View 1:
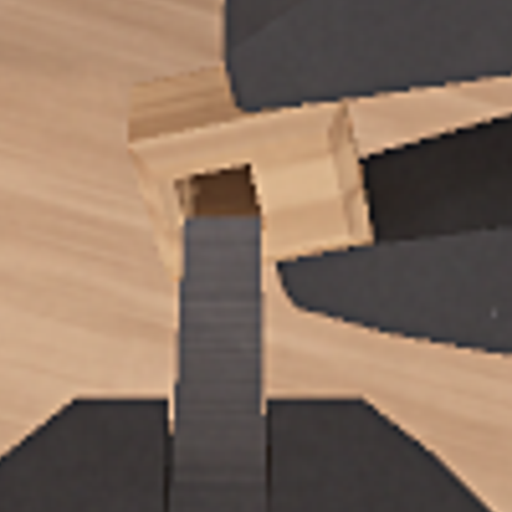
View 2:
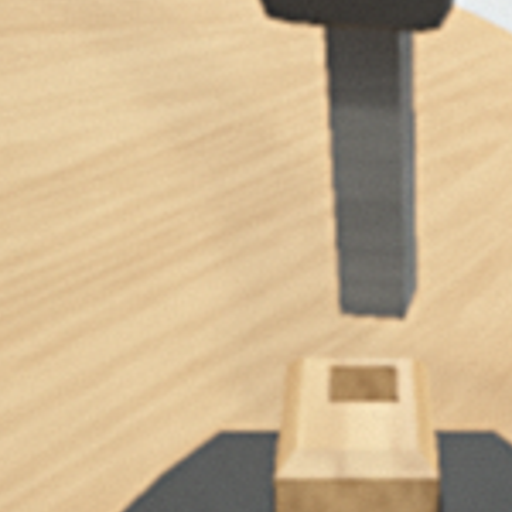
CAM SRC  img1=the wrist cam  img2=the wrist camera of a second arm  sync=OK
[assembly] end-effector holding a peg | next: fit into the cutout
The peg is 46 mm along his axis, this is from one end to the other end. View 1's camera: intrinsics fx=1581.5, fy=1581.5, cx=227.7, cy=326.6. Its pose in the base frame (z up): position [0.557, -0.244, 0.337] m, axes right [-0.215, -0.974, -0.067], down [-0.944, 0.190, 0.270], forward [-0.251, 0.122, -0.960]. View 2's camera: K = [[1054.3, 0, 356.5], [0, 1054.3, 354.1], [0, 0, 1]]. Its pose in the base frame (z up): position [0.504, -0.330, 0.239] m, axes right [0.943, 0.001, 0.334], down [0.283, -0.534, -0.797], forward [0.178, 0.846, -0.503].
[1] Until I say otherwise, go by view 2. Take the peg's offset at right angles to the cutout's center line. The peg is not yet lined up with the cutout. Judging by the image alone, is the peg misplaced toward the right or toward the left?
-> Toward the right

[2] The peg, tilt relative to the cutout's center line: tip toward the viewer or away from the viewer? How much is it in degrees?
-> toward, 1°

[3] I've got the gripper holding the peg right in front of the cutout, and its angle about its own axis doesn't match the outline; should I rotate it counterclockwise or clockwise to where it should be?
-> Rotate it 13° counterclockwise.
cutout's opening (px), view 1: [219, 204]
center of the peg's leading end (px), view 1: [222, 246]
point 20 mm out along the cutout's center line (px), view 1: [220, 311]
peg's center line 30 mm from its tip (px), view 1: [219, 450]
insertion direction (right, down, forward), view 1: [-0.01, -0.57, 0.82]
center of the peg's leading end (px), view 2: [379, 303]
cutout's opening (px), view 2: [363, 384]
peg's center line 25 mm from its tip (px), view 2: [371, 85]
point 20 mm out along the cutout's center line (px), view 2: [364, 231]
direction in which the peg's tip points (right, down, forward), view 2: [0.04, 0.86, 0.51]
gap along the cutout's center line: 11.4 mm
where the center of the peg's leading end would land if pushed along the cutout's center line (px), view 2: [378, 386]
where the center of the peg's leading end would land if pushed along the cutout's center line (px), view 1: [221, 189]
